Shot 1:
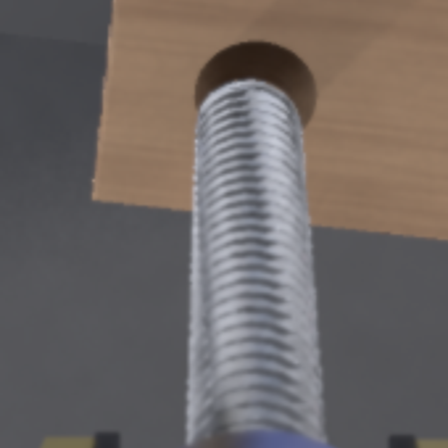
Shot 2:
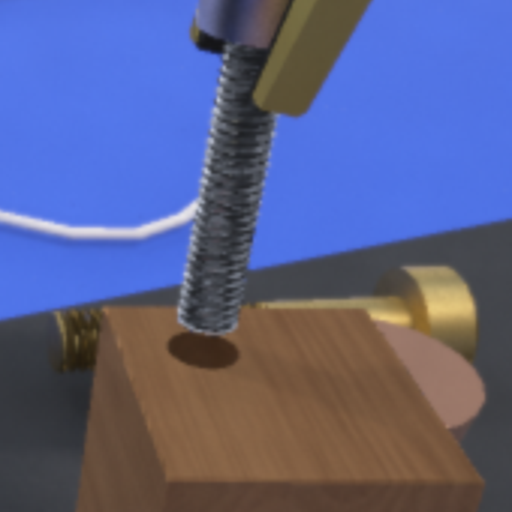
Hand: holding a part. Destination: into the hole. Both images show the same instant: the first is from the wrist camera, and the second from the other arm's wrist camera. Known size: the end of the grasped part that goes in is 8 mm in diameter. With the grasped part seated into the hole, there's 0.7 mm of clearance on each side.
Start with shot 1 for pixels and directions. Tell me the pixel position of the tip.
(248, 123)
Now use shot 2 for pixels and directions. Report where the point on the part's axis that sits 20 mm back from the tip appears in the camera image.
(231, 185)
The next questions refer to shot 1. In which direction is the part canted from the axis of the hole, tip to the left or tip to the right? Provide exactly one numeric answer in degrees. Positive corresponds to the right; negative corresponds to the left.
0
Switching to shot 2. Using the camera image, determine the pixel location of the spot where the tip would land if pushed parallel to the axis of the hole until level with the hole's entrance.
(201, 347)
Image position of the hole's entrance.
(202, 349)
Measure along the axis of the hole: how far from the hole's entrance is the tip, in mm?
4.0 mm
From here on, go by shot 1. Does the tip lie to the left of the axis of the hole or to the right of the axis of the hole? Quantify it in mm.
0.6 mm left
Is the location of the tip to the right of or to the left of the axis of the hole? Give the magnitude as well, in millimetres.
0.6 mm left
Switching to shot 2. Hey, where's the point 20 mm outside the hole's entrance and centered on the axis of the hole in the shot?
(226, 216)
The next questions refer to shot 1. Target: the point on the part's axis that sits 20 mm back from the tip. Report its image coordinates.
(252, 297)
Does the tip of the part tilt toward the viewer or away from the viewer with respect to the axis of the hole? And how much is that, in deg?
1° away
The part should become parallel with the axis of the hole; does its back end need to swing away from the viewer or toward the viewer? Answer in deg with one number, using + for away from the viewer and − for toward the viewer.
1
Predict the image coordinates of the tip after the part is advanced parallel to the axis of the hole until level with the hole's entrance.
(247, 94)
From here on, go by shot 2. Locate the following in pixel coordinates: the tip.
(206, 322)
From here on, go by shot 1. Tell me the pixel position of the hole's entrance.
(255, 95)
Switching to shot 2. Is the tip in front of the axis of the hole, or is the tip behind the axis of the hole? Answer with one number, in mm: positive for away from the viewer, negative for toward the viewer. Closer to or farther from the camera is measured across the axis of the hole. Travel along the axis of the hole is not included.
0.6
